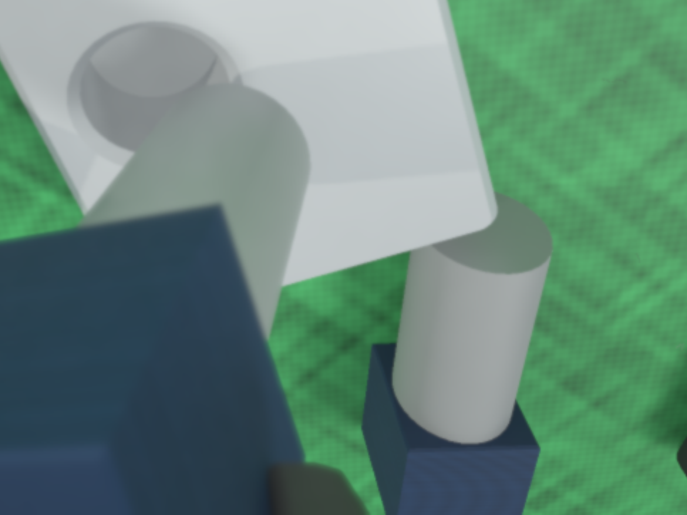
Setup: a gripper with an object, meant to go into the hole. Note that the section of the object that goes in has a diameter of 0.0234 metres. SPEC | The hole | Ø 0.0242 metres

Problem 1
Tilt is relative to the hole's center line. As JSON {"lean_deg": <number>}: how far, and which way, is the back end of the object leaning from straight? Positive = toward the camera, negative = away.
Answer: {"lean_deg": 15}
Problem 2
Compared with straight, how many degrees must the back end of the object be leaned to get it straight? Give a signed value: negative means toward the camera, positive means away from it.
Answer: +15°
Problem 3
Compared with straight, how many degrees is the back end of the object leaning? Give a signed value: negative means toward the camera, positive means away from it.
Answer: -15°
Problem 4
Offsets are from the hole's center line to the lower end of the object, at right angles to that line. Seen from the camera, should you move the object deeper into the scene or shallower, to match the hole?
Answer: Shallower
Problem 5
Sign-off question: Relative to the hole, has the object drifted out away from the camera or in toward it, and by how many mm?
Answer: Out away from the camera, 5.7 mm
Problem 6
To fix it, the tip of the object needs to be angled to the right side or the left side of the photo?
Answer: It needs to be angled to the left side.
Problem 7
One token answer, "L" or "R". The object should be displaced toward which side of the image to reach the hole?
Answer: L
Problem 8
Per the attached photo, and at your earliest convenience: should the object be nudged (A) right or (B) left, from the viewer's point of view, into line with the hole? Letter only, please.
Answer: B
